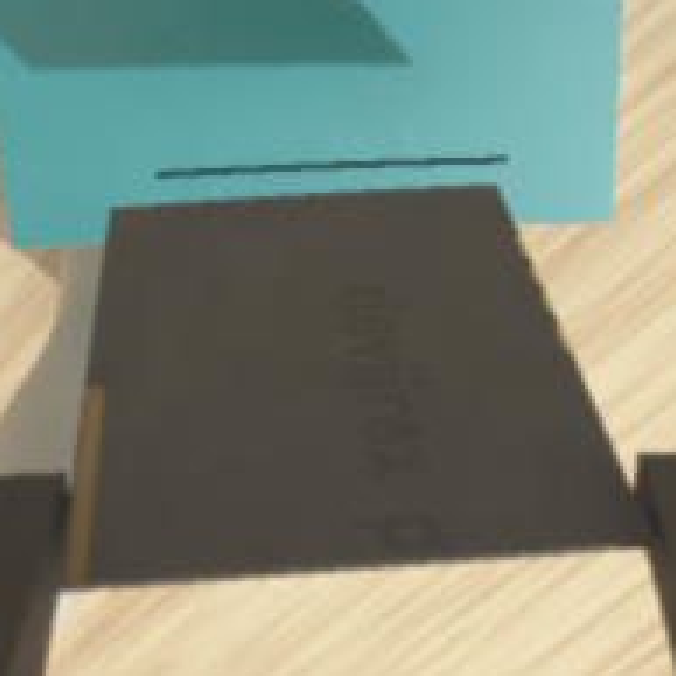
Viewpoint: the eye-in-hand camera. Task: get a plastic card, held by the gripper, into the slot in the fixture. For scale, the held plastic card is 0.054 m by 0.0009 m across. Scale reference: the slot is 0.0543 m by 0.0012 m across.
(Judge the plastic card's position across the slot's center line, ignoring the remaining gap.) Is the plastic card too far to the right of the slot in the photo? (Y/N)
N
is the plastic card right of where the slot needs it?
no
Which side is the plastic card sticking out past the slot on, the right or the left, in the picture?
left
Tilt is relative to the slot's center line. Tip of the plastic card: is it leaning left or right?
Left.
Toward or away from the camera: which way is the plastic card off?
Toward the camera
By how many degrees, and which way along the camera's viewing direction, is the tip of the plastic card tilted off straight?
2° away from the camera
